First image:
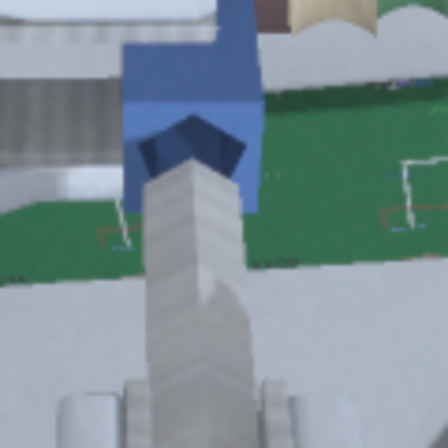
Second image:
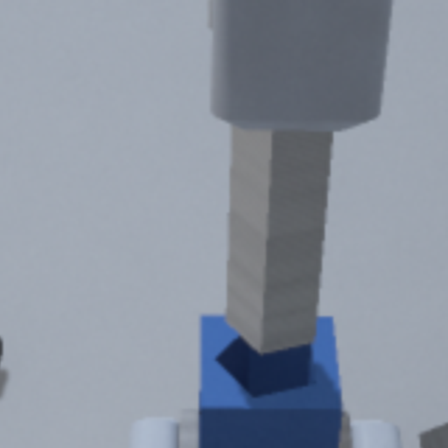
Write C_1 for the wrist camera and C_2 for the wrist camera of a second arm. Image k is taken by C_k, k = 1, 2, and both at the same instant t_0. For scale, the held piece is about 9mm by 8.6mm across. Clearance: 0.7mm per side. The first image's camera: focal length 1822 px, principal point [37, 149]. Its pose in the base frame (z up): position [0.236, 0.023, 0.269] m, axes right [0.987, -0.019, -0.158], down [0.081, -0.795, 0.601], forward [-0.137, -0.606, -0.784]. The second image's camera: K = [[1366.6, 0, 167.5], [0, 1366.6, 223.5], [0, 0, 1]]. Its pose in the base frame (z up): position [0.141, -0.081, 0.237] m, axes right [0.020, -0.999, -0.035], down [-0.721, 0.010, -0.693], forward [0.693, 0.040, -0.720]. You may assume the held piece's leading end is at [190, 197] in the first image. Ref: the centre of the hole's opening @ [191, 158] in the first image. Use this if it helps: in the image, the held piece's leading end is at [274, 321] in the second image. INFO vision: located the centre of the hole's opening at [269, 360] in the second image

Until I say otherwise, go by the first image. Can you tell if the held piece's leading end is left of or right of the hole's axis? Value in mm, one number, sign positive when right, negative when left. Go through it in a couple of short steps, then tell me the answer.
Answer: Tip at [190, 197], hole at [191, 158]
Gap along the axis ≈ 5.6 mm
Pushed straight in, it lands at [188, 160]
Its miss has a component of 3.4 px left
Scale that way ≈ 10.3 px/mm
Offset = 3.4 / 10.3 = 0.3 mm
Answer: -0.3
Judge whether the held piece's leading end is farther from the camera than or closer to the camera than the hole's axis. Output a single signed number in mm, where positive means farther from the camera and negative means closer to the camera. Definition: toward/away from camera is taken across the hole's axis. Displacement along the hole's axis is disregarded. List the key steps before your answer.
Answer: The first image: tip at [190, 197], hole at [191, 158]
The second image: tip at [274, 321], hole at [269, 360]
Let g be the gap along the axis, d the offset away from the first image's camera, and s the offset to the right in the first image
s ≈ -0.3 mm
In the first image it looks 3.7 mm out along the axis: 0.63 g + 0.77 d = 3.7
In the second image it looks 0.3 mm across the axis (right is positive): 0.99 d - 0.15 s = 0.3
Solving: g = 5.6 mm, d = 0.3 mm
Answer: 0.3
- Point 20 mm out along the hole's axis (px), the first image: [199, 300]
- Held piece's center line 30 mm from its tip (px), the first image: [202, 433]
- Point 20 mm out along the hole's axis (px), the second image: [278, 203]
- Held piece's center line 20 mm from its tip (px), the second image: [284, 157]
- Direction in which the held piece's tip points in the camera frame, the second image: [0.00, 0.78, 0.63]
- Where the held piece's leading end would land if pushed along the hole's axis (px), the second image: [271, 362]
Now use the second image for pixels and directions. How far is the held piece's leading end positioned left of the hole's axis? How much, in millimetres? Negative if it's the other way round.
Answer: -0.3
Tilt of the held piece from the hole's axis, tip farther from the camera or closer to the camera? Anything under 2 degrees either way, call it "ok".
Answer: ok
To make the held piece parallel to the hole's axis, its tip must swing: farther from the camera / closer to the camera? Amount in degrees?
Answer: 0 degrees
